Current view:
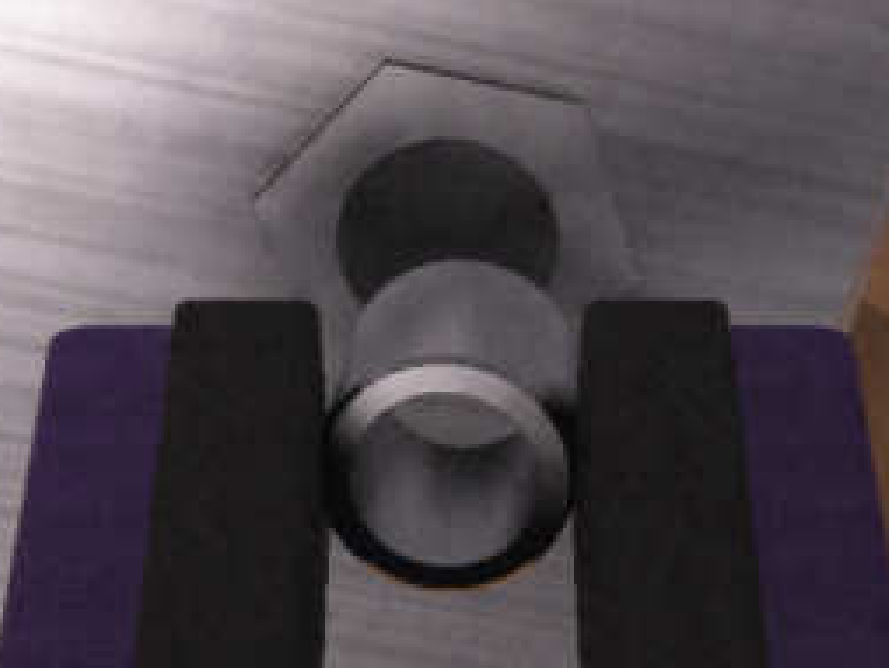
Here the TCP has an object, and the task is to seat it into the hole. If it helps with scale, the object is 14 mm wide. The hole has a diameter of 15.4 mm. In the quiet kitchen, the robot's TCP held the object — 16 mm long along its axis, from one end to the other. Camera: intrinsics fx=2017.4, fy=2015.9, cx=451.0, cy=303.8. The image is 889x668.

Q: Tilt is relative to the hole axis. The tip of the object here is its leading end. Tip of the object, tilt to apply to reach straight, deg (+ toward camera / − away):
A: 6°

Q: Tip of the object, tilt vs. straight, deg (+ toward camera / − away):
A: -6°

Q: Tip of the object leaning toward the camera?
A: No

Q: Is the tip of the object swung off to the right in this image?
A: Yes.

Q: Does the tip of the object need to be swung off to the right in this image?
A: No.

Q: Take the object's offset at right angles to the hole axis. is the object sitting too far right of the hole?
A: yes
